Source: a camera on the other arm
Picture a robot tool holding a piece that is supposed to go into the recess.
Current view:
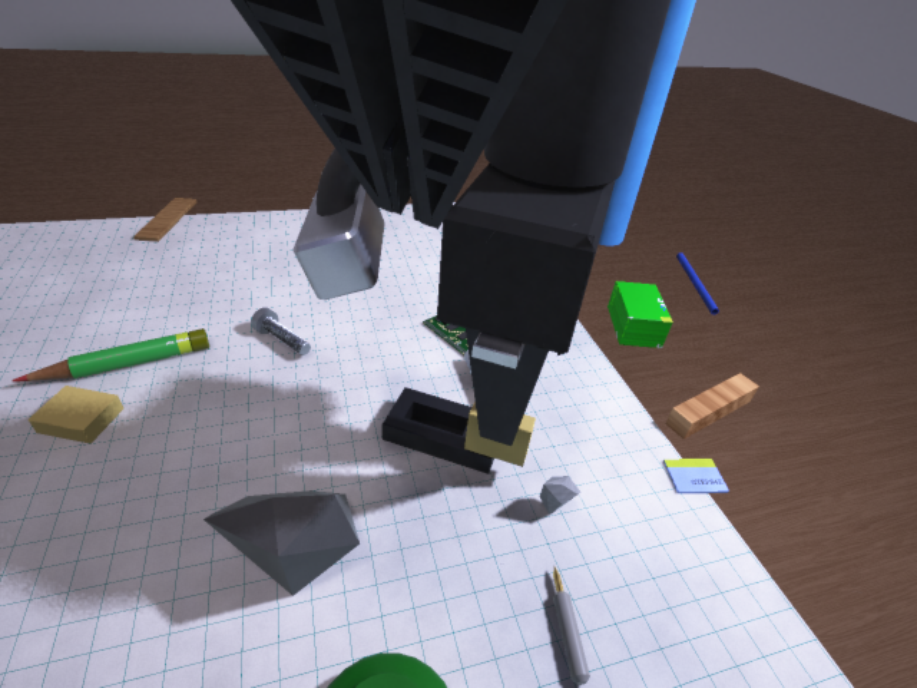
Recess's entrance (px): [437, 418]
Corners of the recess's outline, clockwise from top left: [413, 401], [469, 418], [462, 435], [403, 417]
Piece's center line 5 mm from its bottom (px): [497, 445]
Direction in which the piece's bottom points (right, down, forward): [-0.08, 0.77, 0.63]
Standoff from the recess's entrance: 2.7 mm
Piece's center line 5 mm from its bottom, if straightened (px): [497, 445]
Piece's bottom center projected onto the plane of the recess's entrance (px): [495, 453]
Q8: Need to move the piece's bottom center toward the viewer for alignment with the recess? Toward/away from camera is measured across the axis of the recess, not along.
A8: No
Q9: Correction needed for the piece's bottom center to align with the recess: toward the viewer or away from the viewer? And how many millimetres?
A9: Away, 21.4 mm
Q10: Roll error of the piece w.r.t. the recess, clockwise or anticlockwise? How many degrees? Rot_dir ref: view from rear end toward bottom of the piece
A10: 0.0 degrees
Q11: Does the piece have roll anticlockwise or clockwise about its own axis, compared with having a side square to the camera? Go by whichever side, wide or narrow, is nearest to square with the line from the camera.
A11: Clockwise
